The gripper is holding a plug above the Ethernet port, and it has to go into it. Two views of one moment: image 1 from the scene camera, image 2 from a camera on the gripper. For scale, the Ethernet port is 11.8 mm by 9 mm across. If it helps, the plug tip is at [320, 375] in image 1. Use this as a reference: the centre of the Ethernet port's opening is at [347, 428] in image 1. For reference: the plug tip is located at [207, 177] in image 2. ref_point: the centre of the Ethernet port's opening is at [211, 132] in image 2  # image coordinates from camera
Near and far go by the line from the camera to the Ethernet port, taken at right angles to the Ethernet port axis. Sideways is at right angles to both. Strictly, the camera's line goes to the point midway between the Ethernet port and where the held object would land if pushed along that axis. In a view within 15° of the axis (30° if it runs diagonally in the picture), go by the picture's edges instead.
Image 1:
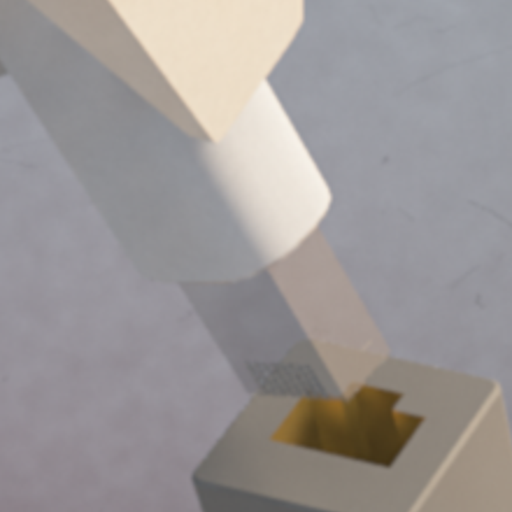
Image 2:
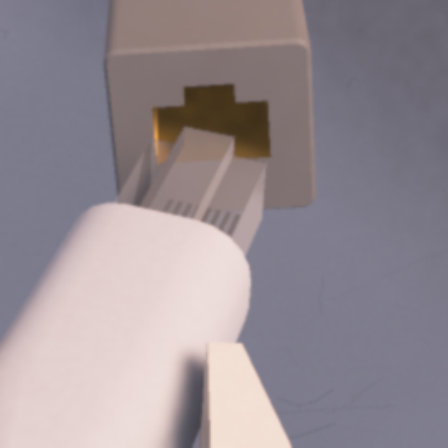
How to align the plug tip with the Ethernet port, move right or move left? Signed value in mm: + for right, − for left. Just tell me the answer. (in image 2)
0.6
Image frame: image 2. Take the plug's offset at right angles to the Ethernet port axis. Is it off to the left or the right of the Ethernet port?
left
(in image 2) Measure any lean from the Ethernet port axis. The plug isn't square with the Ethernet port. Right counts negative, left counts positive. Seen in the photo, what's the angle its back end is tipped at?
18°
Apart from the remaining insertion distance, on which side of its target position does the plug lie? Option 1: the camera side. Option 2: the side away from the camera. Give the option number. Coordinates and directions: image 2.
2
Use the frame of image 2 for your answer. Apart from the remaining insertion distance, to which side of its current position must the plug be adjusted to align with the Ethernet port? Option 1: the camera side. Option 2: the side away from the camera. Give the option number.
1
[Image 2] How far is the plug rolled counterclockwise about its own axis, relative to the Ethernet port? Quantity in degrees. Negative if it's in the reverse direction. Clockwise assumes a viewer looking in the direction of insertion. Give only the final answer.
-6
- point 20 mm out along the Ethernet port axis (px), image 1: [300, 252]
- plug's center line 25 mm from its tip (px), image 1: [175, 136]
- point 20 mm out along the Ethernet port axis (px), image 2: [217, 249]
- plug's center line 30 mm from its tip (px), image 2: [103, 380]
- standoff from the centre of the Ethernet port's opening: 6.9 mm
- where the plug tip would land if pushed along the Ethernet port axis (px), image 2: [206, 139]
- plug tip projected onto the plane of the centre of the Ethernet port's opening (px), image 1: [336, 433]
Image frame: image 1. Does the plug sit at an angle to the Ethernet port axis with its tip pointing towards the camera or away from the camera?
towards
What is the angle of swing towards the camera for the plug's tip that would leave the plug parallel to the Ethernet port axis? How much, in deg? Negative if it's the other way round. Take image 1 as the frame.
-11
